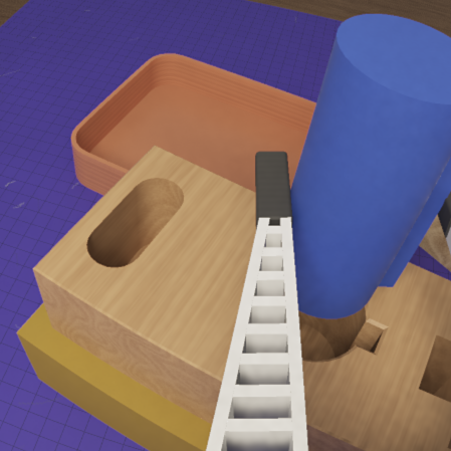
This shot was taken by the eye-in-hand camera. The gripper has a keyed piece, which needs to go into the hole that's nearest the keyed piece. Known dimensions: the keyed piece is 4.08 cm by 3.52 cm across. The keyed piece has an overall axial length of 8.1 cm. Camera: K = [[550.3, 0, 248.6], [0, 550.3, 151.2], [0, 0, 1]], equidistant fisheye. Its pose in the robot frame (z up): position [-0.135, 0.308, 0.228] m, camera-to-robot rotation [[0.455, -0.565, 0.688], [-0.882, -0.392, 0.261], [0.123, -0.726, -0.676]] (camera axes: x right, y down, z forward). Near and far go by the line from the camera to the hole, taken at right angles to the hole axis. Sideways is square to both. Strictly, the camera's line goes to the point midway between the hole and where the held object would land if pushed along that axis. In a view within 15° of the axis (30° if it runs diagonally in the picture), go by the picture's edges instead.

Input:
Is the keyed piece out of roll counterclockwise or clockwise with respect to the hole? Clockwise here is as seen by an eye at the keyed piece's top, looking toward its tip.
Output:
counterclockwise
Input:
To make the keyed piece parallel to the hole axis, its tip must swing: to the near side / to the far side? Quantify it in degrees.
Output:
1.2° to the far side
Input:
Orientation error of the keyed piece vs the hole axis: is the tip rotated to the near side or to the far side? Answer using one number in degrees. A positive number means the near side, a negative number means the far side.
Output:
1.2
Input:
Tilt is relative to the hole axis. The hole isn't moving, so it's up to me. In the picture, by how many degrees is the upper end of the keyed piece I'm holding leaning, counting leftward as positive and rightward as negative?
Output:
-1.6°
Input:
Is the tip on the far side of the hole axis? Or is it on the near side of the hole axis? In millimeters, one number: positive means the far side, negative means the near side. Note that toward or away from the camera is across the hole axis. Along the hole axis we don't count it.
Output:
11.6
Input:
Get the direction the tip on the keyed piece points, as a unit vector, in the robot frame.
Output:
[-0.02, 0.03, -1.00]
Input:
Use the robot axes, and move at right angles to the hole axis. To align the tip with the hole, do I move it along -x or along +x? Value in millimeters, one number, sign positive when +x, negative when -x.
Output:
-11.5
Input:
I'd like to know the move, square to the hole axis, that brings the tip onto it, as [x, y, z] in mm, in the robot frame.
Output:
[-11.5, -2.2, 0.0]
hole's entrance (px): (312, 308)
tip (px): (322, 271)
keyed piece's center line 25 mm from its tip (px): (345, 220)
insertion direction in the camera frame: [-0.12, 0.73, 0.68]
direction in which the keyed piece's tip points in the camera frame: [-0.16, 0.73, 0.67]
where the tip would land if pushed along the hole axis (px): (319, 279)
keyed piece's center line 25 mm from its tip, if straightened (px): (342, 221)
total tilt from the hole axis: 2.0°
